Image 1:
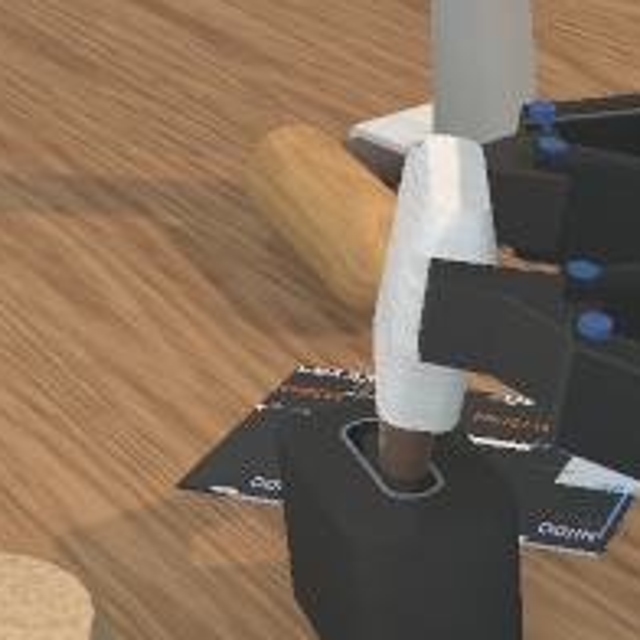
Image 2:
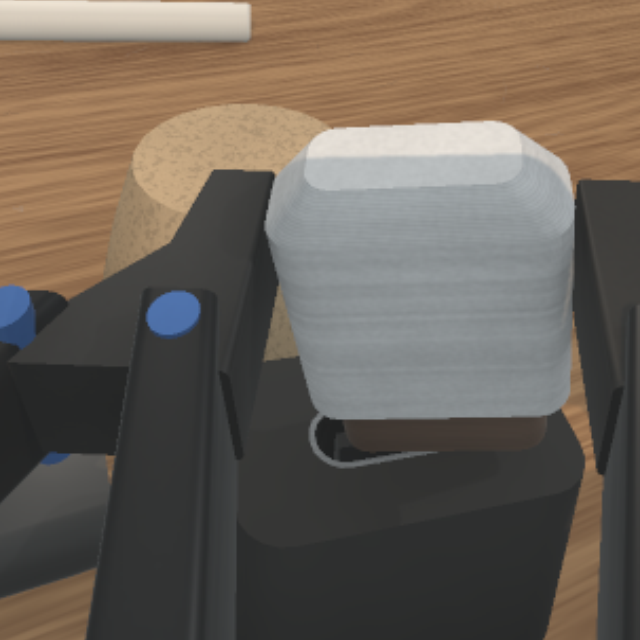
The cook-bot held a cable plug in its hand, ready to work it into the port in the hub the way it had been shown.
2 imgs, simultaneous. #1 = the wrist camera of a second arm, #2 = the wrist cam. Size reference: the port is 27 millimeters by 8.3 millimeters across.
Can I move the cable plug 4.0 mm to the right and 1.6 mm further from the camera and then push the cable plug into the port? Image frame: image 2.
Not yet. That move goes the wrong way. Swing the cable plug's tail end 8.6° to the right and 14.2° further from the camera, pivoting on its tip. Turn it 18.2° anticlockwise, as seen from its tail end. Move the cable plug 4.0 mm to the left and 1.6 mm further from the camera. Then guide it straight in.
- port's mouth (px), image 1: [391, 456]
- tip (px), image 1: [401, 429]
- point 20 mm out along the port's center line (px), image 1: [382, 345]
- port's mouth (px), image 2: [414, 423]
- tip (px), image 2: [445, 423]
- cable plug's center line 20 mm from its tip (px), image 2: [434, 330]
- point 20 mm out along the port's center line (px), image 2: [429, 304]
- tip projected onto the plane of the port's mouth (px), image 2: [442, 438]
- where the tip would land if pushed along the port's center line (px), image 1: [402, 444]
